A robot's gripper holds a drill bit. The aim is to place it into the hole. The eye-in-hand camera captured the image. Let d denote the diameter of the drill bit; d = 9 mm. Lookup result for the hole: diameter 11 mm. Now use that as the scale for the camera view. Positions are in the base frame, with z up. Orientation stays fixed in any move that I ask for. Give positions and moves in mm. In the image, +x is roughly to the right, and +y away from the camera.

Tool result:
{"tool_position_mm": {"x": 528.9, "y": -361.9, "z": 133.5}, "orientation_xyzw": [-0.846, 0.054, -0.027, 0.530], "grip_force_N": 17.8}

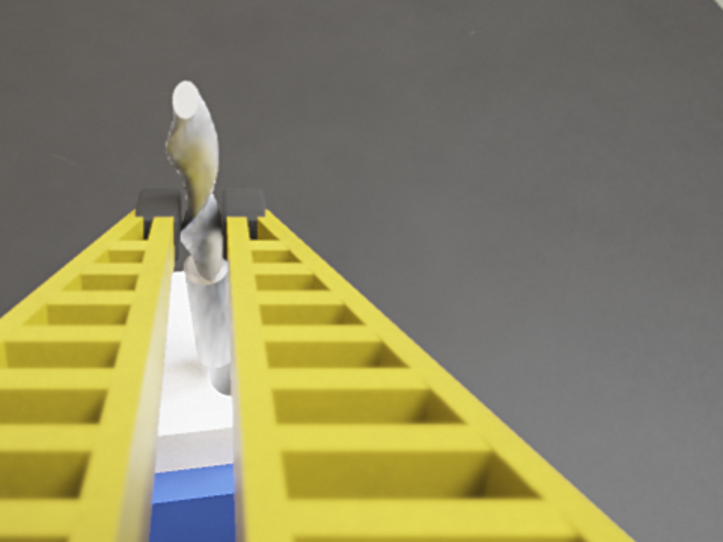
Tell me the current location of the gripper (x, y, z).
{"x": 528.9, "y": -361.9, "z": 133.5}

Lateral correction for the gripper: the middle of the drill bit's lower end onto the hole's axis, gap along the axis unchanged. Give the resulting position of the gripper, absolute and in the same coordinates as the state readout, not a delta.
{"x": 532.5, "y": -364.4, "z": 133.5}
